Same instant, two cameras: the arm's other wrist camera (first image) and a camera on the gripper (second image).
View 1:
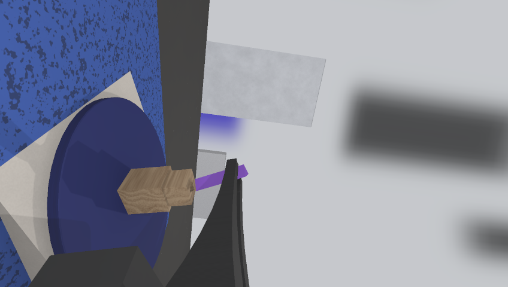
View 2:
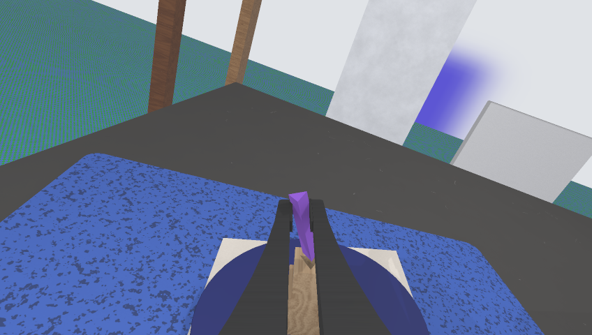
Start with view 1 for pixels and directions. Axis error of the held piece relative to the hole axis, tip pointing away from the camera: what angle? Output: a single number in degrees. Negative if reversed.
9.8
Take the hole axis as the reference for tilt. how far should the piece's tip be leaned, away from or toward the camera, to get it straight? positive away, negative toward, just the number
-9.8°
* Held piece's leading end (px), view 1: (197, 186)
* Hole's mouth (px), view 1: (191, 186)
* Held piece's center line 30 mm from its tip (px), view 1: (245, 171)
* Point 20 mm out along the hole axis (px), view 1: (225, 183)
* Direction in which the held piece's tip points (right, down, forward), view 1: [-0.94, 0.30, 0.19]
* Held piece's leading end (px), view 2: (311, 254)
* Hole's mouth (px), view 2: (310, 260)
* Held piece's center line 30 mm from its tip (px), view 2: (297, 196)
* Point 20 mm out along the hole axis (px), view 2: (314, 223)
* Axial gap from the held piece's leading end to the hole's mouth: 3.2 mm
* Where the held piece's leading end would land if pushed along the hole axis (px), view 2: (310, 260)
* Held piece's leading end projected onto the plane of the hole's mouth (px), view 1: (191, 186)
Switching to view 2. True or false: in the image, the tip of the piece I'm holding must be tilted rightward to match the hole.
False
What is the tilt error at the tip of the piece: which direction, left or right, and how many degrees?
Right, 14.9°
